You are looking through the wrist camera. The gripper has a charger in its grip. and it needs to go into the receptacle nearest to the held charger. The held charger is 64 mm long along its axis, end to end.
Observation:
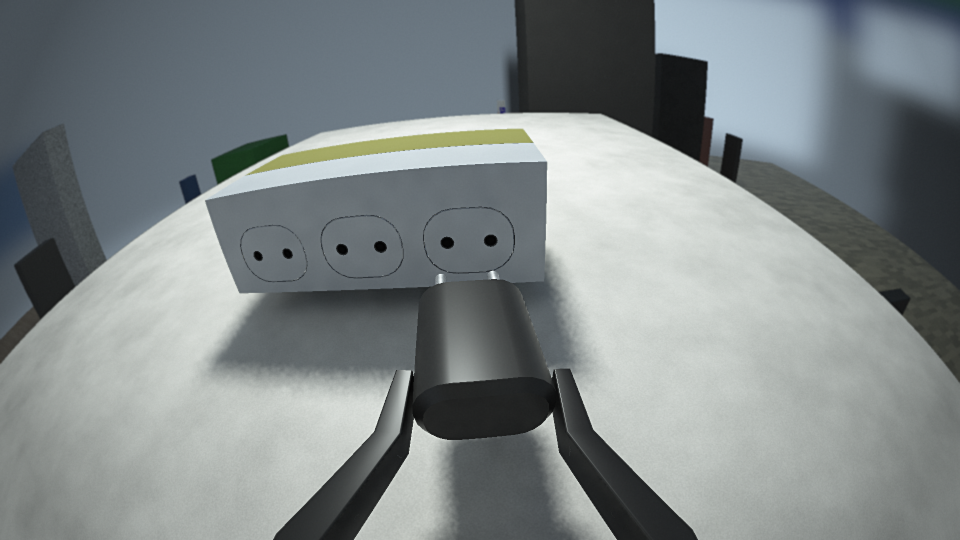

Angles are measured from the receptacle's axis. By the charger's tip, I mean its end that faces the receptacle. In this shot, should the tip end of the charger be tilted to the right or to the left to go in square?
It should be tilted to the right.
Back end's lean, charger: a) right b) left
a
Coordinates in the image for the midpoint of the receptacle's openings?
(468, 241)
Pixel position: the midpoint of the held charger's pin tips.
(466, 276)
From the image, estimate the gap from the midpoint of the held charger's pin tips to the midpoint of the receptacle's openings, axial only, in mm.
28.7
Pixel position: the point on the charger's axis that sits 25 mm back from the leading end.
(472, 317)
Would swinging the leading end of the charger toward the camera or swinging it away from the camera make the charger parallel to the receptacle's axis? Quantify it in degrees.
3° toward
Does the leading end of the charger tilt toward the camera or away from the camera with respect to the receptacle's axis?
away
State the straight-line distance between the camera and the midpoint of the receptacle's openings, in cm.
15.7 cm
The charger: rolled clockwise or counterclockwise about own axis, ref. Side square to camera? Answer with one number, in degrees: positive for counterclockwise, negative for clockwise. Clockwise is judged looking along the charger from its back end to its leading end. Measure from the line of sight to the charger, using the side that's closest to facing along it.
-5
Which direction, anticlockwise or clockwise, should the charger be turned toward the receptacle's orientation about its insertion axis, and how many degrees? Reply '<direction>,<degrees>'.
anticlockwise,3
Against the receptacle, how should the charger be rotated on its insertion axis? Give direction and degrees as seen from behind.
Anticlockwise 3°
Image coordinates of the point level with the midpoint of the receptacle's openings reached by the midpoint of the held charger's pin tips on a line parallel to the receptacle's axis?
(469, 241)
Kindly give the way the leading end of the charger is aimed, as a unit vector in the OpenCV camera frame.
[-0.10, -0.48, 0.87]
